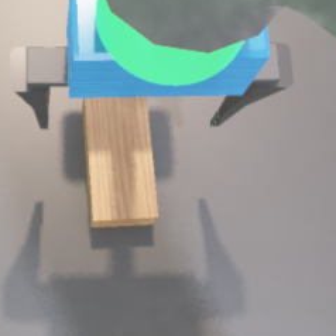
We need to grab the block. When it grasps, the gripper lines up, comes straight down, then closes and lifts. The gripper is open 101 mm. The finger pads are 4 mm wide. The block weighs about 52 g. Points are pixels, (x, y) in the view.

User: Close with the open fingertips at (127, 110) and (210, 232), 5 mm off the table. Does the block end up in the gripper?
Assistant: No.
